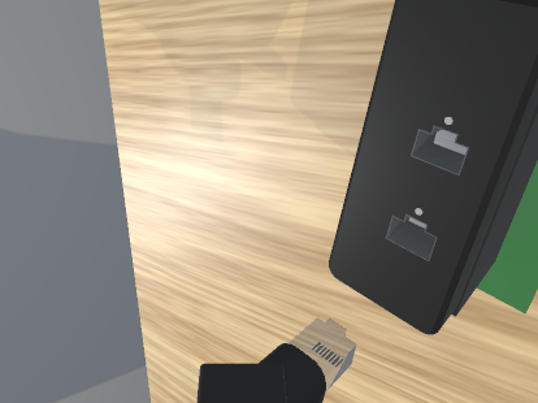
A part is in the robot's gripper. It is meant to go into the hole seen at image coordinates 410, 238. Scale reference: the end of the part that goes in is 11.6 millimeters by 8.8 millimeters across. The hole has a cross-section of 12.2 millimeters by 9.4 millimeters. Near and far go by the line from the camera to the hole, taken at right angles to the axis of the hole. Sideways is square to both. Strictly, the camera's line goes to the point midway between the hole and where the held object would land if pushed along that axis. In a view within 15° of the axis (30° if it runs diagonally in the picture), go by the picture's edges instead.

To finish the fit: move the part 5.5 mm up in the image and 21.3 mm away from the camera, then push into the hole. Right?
No. That move goes the wrong way. Move the part 5.5 mm up in the image and 21.3 mm towards the camera. Then guide it straight in.
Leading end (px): [334, 339]
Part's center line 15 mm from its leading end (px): [300, 372]
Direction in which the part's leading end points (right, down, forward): [0.67, -0.19, 0.72]
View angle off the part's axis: 47°
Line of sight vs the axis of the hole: 33°
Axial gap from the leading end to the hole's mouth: 26.0 mm
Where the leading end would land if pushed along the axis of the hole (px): [381, 294]
